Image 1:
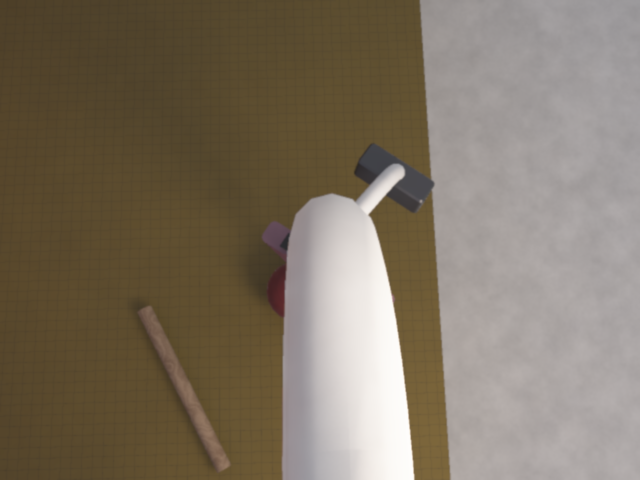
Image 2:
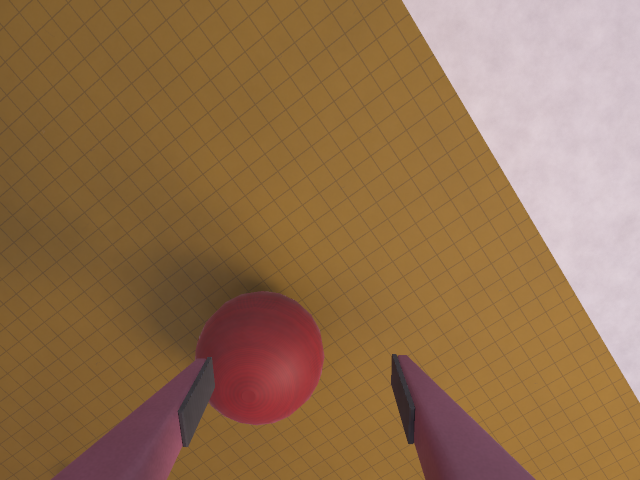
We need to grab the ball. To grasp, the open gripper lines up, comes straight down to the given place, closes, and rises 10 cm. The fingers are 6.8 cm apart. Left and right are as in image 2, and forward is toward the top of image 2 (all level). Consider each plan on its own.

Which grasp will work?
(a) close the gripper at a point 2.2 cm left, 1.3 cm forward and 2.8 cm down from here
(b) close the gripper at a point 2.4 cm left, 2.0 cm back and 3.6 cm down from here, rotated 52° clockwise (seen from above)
(b)

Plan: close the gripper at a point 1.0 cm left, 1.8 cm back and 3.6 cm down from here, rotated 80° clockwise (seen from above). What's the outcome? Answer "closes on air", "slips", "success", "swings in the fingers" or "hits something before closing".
success
